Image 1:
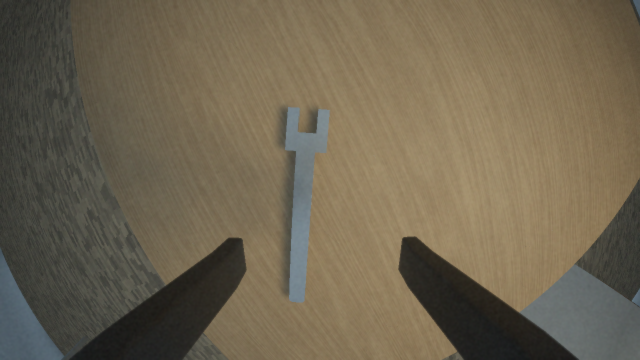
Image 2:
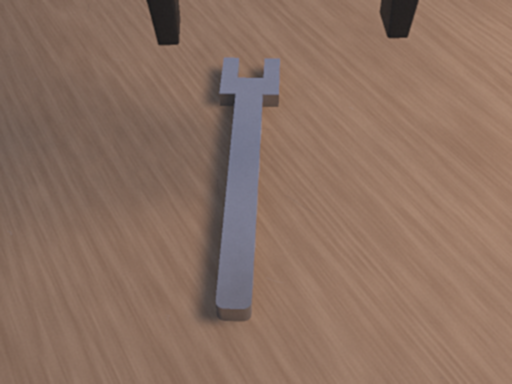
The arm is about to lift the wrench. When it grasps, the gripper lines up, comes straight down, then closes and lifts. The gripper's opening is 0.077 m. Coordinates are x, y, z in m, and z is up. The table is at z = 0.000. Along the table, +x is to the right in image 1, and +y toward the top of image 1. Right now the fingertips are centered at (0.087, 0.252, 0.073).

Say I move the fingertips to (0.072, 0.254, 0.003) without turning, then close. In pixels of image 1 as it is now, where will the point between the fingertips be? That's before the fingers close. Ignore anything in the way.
(301, 209)

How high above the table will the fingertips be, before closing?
0.003 m

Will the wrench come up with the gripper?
Yes.
